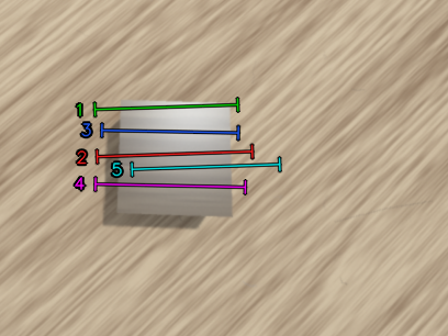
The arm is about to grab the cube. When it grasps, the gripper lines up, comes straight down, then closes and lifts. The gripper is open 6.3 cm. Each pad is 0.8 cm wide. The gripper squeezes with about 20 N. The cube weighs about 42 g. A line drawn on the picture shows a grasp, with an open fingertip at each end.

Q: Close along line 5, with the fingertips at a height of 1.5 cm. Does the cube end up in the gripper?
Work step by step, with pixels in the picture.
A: Open fingertips: (132, 169) and (279, 164)
Way in: a finger hits the cube at (125, 178).
Answer: No
